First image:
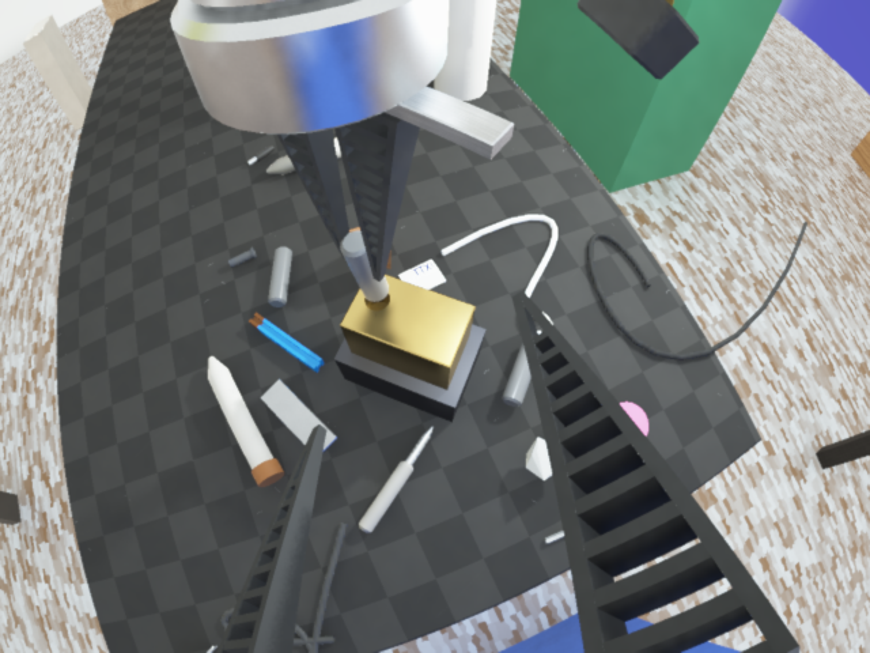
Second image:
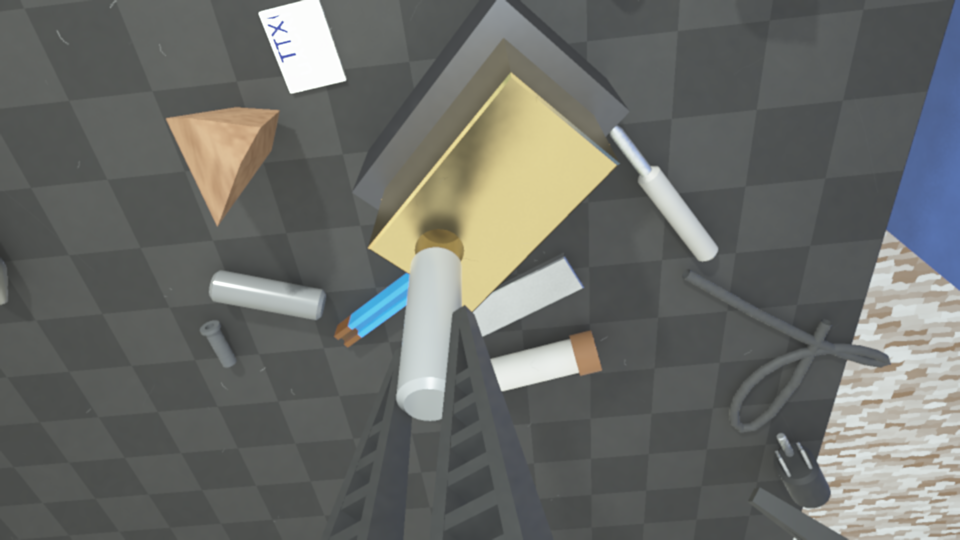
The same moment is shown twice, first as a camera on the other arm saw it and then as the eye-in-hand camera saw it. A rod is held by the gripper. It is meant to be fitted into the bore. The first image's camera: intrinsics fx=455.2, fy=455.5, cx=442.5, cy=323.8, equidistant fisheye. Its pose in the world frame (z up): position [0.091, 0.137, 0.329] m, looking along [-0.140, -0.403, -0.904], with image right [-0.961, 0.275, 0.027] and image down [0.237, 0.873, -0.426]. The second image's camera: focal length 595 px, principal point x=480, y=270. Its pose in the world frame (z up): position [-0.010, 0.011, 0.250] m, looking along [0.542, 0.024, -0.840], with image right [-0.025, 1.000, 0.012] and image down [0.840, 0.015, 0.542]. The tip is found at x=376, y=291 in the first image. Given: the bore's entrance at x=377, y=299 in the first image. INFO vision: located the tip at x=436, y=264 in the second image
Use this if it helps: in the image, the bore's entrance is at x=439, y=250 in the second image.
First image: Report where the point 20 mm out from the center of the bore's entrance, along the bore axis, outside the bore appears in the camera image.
x=373, y=282
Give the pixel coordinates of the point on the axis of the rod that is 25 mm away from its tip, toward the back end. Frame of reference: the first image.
x=367, y=270
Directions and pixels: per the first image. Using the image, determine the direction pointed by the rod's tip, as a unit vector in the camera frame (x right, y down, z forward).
[0.07, 0.38, 0.92]
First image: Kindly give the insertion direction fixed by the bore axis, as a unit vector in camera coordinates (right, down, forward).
[-0.03, 0.43, 0.90]
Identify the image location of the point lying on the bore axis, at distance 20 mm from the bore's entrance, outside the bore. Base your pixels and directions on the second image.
x=436, y=286
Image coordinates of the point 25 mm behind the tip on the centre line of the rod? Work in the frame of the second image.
x=433, y=321
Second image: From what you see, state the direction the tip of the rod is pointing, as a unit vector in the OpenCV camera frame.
[-0.02, -0.63, 0.78]
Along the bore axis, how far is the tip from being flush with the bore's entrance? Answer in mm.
8.9 mm
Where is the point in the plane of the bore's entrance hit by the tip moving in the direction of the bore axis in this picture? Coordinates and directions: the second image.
x=437, y=249
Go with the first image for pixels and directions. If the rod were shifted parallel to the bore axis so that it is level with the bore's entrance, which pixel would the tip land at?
x=378, y=298
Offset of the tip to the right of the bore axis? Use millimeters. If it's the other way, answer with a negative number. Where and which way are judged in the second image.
-0.5
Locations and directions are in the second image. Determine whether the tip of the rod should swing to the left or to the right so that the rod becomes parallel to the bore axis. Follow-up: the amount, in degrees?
1° right
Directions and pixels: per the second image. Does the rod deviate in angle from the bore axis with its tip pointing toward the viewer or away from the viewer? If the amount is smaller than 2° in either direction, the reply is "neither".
Toward
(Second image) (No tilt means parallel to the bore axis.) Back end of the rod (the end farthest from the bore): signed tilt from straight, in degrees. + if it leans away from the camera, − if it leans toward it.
6°
